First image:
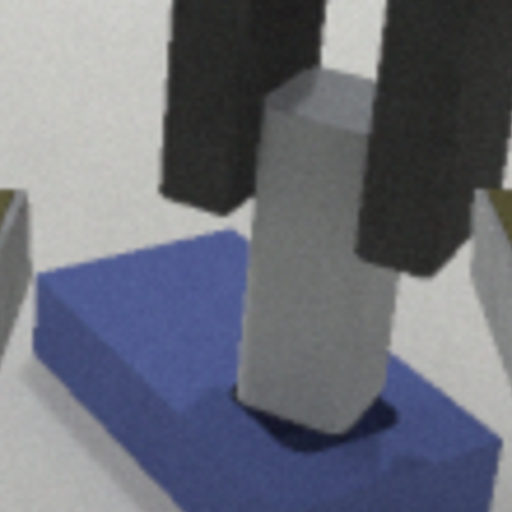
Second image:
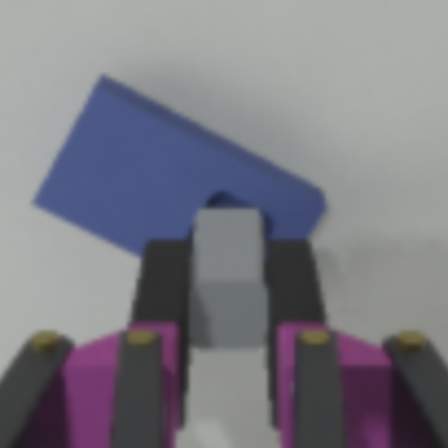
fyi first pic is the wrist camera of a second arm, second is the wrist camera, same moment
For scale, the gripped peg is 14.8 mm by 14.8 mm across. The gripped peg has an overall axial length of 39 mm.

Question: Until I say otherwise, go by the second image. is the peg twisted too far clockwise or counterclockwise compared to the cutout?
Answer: counterclockwise
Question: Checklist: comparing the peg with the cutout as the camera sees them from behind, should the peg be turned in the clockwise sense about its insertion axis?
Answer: Yes
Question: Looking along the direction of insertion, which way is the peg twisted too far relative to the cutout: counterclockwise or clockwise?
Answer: counterclockwise
